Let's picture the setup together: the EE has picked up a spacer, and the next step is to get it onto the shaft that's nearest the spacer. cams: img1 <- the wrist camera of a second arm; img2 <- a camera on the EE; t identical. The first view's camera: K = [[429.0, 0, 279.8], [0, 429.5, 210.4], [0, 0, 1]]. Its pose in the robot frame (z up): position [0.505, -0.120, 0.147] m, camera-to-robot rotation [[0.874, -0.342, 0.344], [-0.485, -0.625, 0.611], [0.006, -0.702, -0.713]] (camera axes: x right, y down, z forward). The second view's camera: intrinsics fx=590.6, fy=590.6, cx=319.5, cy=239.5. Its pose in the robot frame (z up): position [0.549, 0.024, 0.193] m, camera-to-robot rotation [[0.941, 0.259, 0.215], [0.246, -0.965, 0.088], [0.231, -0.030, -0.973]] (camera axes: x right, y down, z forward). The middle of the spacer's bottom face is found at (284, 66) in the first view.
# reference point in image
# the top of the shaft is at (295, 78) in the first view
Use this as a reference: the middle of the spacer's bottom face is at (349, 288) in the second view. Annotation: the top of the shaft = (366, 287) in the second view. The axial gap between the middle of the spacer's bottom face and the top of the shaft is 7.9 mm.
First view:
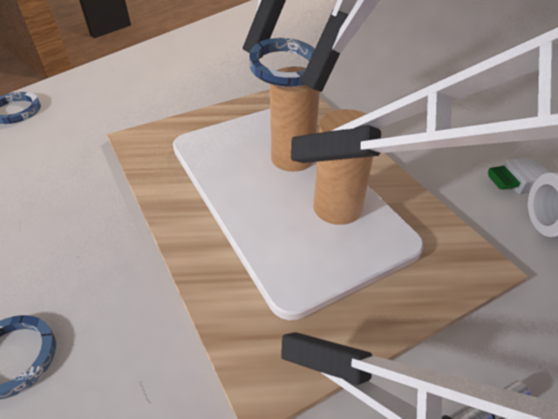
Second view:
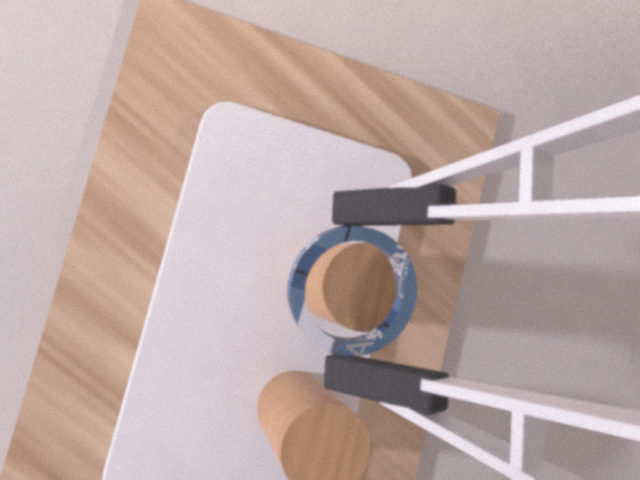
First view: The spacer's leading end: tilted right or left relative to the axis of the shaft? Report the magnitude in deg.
left, 4 deg
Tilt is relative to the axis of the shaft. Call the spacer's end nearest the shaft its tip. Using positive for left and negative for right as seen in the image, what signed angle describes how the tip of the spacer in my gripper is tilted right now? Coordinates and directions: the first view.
4°
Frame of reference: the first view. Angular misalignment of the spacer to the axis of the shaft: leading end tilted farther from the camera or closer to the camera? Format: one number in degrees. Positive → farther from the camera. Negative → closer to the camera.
+5
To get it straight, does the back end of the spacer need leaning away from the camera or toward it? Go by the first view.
Away from the camera
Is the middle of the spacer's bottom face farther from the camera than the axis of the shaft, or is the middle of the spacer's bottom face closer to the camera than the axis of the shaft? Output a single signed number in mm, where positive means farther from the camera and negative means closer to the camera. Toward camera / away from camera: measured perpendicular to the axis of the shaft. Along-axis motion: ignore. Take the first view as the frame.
-4.6
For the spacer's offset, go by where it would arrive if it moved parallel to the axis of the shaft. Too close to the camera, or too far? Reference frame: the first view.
Too close.
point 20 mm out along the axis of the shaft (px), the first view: (296, 33)
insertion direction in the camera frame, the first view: [-0.01, 0.70, 0.71]
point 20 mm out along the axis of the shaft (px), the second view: (395, 291)
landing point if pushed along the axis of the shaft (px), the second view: (340, 287)
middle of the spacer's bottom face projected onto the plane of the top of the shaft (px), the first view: (284, 83)
